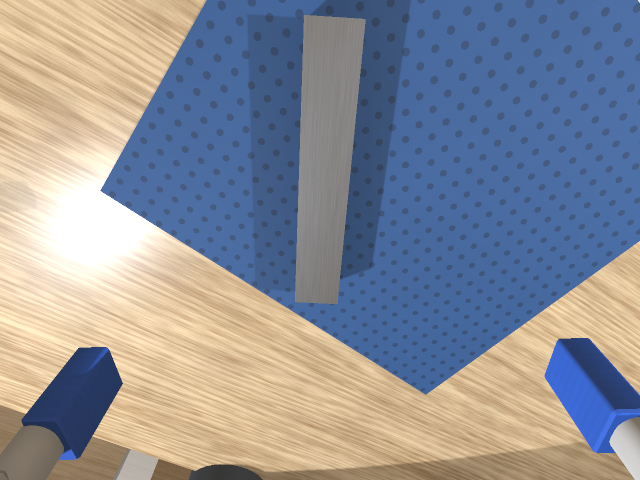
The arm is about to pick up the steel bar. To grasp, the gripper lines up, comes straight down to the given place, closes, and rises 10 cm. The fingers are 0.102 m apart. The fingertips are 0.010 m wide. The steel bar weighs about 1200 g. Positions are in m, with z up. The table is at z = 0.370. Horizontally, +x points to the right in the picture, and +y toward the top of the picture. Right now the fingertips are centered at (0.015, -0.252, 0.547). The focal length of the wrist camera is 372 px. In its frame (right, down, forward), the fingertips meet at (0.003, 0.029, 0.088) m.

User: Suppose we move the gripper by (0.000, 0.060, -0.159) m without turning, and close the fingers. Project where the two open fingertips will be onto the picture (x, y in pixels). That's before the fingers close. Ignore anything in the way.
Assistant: (231, 58) and (421, 52)

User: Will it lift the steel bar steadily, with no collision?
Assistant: No
